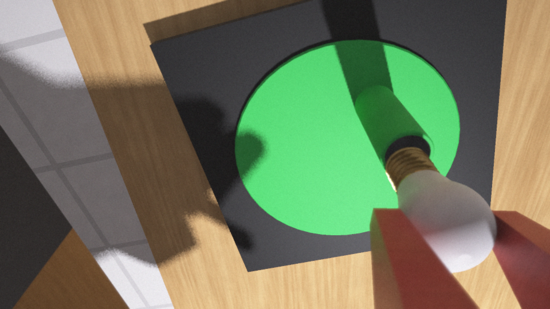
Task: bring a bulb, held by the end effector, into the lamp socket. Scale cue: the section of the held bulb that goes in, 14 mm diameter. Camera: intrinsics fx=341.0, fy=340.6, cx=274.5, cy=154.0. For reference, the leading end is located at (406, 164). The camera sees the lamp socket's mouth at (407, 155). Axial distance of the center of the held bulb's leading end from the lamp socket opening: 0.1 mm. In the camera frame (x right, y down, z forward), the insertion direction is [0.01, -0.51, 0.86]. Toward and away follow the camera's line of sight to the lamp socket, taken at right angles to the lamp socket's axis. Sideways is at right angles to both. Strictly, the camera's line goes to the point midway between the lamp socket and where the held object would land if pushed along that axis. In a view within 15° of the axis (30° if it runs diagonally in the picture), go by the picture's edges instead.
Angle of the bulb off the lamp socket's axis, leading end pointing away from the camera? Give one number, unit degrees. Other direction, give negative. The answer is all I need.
0
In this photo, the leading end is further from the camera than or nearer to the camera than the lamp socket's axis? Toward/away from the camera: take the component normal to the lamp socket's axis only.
further
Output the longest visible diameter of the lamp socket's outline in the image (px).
48 px
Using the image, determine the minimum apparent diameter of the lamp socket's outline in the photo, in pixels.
37 px
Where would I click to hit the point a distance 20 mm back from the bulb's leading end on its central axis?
(429, 203)
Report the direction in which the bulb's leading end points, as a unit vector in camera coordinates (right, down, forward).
[0.01, -0.51, 0.86]
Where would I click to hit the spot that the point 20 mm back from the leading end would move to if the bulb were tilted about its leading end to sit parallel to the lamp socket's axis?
(429, 203)
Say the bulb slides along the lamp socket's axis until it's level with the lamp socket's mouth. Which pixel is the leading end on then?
(406, 164)
